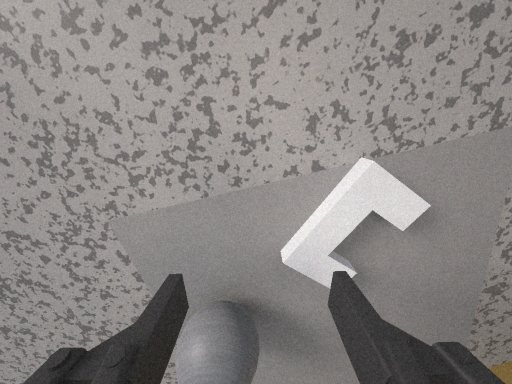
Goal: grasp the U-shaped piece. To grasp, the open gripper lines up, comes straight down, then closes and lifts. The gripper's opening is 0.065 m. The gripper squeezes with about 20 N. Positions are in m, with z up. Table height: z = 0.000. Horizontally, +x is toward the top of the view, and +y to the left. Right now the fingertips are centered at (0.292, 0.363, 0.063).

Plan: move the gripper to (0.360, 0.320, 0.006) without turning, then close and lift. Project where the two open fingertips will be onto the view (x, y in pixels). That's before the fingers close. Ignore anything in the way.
(274, 129) and (379, 127)

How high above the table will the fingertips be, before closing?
0.006 m

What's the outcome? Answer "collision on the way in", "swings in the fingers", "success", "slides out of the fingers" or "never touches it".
never touches it
